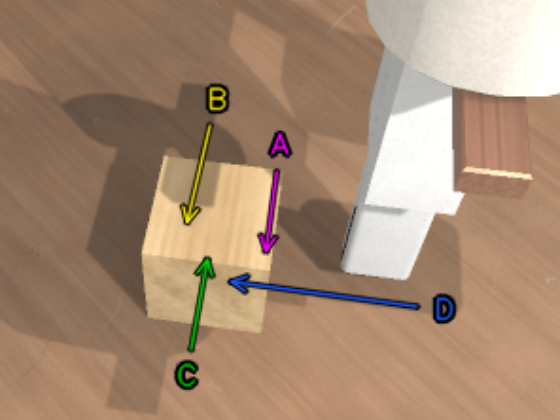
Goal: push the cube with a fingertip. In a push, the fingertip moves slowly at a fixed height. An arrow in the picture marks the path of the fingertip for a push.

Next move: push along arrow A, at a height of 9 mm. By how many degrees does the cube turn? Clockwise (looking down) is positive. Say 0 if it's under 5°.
22
